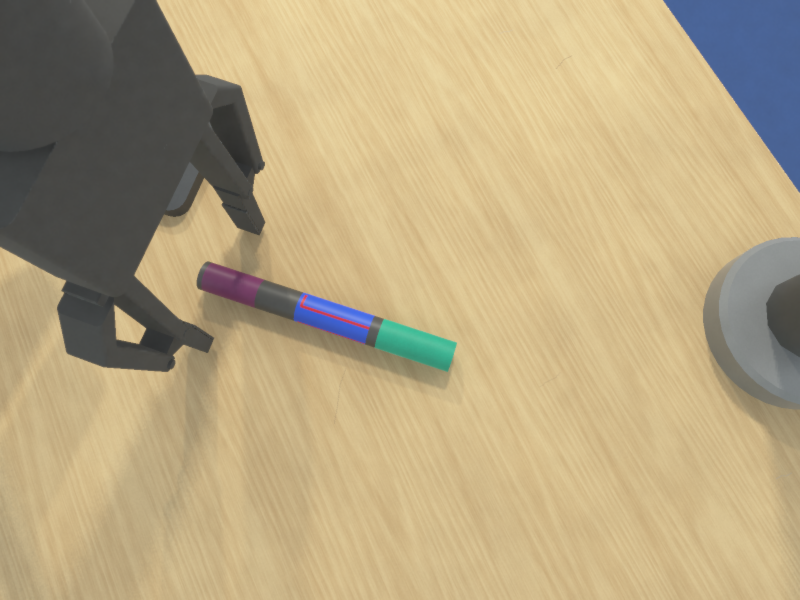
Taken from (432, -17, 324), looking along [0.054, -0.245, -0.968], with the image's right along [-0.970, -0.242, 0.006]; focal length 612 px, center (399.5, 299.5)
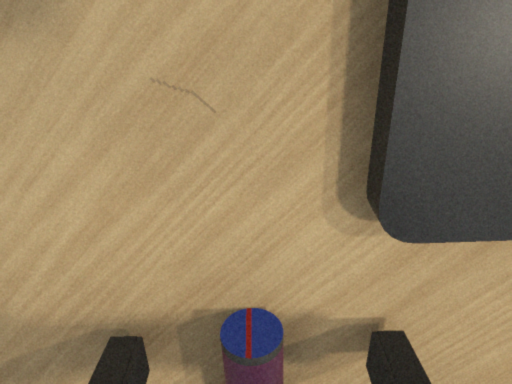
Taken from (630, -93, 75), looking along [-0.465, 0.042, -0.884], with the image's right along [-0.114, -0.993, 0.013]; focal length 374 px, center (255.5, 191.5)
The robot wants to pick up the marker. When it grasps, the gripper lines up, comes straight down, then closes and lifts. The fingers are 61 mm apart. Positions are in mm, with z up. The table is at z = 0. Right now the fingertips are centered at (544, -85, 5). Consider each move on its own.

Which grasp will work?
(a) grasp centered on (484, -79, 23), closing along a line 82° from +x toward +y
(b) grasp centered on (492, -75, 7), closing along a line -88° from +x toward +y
(b)

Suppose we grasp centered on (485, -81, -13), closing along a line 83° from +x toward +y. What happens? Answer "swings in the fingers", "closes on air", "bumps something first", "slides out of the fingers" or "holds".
bumps something first

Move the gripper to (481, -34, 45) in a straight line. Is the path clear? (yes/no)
yes
